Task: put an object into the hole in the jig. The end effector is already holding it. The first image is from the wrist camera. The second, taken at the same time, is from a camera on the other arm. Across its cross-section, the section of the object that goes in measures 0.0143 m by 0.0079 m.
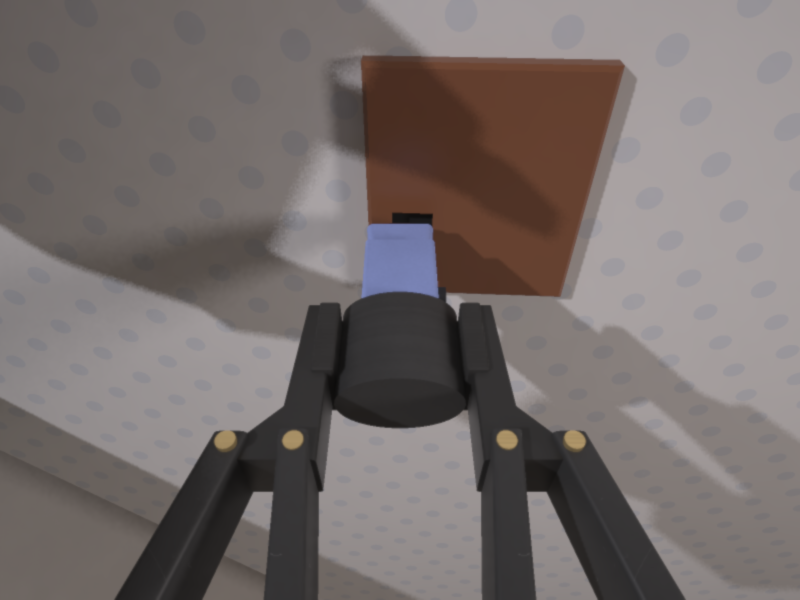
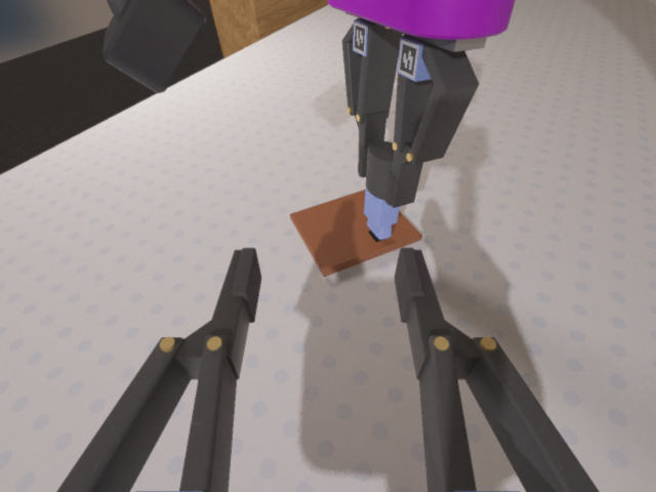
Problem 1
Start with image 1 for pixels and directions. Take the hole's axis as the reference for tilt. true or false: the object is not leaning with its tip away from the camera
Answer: true

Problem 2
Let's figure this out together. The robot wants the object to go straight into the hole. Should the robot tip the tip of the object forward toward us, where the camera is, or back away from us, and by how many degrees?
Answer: Back away from us, 4 degrees.

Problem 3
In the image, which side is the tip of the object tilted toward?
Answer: Left

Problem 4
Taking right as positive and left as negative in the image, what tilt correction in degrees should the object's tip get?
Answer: 3°

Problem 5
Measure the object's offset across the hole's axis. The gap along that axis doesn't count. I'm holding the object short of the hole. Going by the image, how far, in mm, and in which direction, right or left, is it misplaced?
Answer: 4.3 mm, left
